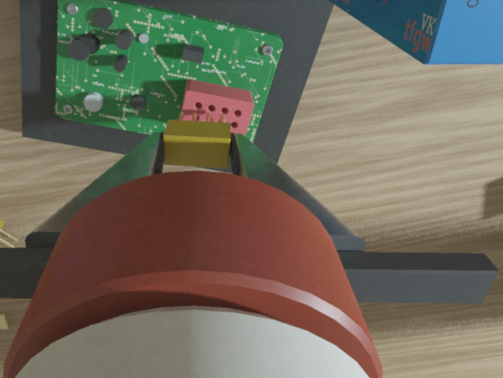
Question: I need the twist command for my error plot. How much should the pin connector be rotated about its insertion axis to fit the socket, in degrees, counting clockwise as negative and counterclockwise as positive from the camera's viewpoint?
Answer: -10.7°
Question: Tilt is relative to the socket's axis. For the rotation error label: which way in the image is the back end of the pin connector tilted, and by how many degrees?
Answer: Left, 4.3°
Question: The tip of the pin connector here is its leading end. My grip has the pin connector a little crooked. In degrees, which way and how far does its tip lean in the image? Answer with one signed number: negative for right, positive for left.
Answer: -4.3°
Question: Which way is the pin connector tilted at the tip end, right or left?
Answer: Right
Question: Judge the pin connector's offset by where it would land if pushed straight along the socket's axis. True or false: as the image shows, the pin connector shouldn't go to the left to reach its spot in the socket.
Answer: True
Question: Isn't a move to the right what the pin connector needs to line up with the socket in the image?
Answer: Yes
